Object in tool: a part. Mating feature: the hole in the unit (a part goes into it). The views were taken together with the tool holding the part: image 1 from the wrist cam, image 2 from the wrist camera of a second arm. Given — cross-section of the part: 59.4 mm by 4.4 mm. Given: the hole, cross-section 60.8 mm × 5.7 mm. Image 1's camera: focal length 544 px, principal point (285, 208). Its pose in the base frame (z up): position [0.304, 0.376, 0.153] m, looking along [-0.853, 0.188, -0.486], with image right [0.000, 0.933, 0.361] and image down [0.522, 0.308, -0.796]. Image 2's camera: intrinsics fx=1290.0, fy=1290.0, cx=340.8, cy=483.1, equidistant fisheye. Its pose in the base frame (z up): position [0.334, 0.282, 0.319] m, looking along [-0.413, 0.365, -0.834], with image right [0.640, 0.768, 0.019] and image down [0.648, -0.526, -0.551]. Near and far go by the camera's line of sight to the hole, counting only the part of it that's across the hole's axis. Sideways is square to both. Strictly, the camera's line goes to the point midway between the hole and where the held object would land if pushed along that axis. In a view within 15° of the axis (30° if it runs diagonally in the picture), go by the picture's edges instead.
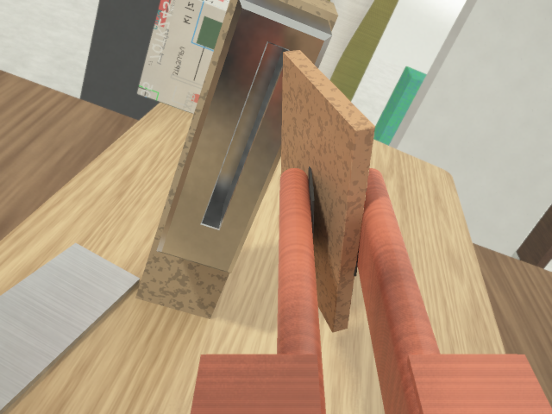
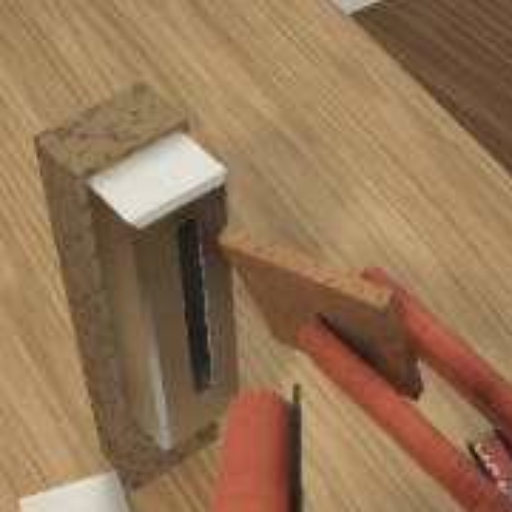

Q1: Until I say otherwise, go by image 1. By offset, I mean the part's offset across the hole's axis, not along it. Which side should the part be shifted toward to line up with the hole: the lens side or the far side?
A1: the far side

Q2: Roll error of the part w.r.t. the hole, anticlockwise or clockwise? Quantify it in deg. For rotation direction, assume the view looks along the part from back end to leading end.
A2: Anticlockwise, 21°

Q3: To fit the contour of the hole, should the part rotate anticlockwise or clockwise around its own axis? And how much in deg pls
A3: Clockwise, 21°

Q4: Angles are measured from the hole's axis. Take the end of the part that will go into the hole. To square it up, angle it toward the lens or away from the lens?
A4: Away from the lens

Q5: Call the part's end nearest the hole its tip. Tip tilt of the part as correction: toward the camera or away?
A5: As correction, the tip should be tilted 5° away from the camera.

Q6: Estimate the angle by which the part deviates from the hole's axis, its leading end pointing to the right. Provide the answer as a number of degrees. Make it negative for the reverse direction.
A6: -20

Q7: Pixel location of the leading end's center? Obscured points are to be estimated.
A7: (288, 153)

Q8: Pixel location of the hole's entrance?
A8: (241, 145)

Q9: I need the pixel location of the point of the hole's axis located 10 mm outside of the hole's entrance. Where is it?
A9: (238, 160)

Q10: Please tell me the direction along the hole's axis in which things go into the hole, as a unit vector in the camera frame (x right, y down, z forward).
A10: [0.00, -0.52, 0.85]

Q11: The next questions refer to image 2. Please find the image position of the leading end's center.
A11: (253, 287)

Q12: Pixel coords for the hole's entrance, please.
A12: (196, 312)

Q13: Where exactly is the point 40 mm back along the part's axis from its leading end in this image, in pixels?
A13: (403, 350)

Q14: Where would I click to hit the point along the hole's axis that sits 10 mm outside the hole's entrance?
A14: (221, 337)

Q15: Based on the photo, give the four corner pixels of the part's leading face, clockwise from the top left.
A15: (226, 224), (284, 326), (276, 341), (216, 240)

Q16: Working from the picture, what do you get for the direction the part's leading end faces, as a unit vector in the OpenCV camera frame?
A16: [-0.87, -0.40, 0.27]

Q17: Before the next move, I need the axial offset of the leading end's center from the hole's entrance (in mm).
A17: 6 mm

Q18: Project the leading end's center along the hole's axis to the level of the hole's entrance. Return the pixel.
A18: (237, 272)

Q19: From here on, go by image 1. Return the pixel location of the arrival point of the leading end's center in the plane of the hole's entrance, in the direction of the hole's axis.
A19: (288, 143)
